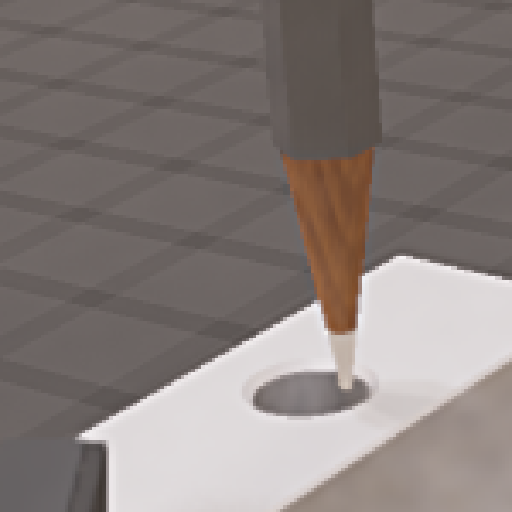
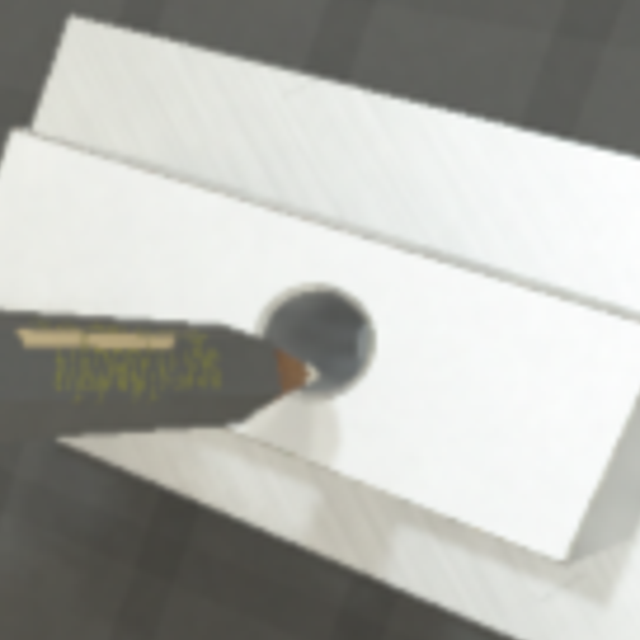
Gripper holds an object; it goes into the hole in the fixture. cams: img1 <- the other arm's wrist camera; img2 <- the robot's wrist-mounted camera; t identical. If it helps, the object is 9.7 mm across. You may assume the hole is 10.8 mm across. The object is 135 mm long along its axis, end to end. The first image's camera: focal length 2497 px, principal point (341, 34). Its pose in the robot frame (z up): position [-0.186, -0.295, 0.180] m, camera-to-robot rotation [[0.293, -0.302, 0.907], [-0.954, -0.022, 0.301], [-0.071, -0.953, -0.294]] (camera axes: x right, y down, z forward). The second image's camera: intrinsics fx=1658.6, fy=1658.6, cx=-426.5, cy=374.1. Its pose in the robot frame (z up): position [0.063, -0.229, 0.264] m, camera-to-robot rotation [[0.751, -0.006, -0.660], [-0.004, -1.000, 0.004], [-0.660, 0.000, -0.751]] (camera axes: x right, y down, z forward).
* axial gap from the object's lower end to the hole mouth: 0 mm
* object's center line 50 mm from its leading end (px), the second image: (112, 374)
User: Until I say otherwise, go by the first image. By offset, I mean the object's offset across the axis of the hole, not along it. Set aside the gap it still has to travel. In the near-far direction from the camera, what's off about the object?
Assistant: It's too near the camera.
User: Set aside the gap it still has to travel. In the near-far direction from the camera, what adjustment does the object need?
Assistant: Move it farther from the camera.
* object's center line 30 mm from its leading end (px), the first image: (321, 68)
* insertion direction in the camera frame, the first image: [0.07, 0.95, 0.29]
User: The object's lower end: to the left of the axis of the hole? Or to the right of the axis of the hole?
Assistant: right
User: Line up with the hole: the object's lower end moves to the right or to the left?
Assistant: left
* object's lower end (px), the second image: (313, 374)
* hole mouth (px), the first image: (310, 386)
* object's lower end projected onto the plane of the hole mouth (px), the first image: (346, 388)
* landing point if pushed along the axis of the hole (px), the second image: (313, 374)
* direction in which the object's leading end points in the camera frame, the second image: [0.66, 0.00, 0.75]
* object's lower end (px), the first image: (346, 387)
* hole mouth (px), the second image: (312, 342)
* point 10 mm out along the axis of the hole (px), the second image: (279, 340)
